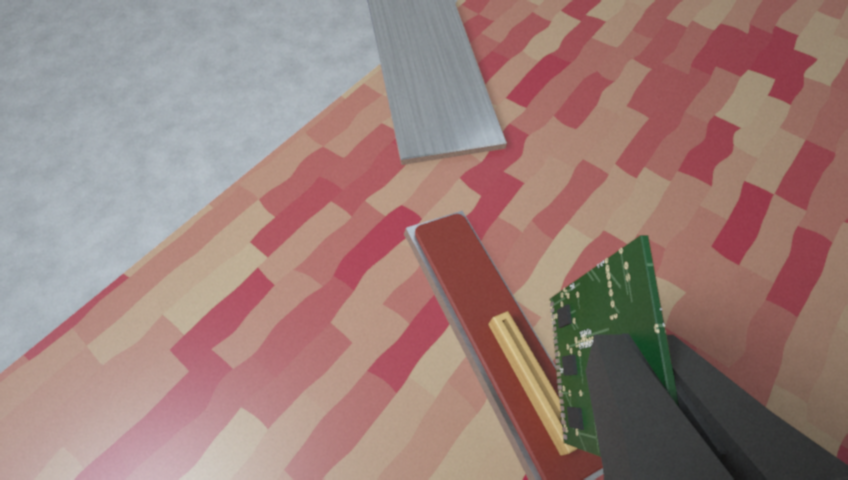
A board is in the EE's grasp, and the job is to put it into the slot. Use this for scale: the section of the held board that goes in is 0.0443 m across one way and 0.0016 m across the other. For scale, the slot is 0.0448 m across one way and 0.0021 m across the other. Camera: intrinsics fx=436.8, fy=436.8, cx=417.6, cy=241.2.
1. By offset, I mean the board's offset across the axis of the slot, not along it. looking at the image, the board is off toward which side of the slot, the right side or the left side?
the right side

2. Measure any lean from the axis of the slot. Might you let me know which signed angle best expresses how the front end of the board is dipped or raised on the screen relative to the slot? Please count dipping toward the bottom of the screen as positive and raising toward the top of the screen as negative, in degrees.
-13°

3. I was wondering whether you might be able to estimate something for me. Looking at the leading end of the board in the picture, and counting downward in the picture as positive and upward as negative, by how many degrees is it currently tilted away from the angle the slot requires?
-13°

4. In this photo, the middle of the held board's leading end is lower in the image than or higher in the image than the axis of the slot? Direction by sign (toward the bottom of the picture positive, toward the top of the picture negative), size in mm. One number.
0

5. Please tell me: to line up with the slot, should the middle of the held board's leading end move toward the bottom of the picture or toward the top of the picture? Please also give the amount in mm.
0 mm

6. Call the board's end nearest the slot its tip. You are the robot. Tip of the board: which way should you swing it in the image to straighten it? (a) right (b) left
b

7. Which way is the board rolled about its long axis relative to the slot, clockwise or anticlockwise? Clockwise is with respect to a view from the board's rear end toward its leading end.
clockwise

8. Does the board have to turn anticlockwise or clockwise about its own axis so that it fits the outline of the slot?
anticlockwise

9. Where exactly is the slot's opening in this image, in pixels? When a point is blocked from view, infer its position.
(536, 376)

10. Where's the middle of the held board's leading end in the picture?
(558, 367)

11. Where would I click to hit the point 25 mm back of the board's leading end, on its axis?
(587, 362)

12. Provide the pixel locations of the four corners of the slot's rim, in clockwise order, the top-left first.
(501, 320), (506, 318), (576, 439), (571, 442)

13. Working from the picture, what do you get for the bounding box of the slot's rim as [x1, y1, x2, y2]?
[501, 318, 576, 442]

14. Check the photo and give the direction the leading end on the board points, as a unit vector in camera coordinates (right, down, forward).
[0.00, 0.32, 0.95]

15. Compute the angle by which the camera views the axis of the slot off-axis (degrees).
26

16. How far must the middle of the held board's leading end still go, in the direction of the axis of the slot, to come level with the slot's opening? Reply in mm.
13 mm

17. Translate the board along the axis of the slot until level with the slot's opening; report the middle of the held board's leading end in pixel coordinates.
(543, 377)

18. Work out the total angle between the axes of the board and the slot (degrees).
15
